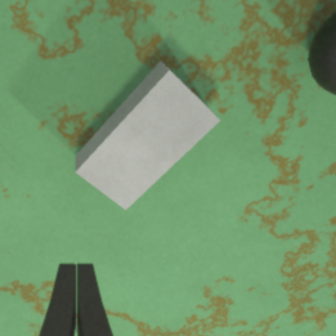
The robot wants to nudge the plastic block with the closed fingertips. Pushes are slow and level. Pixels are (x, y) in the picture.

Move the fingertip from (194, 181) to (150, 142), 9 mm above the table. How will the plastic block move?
It slides along with almost no turn.
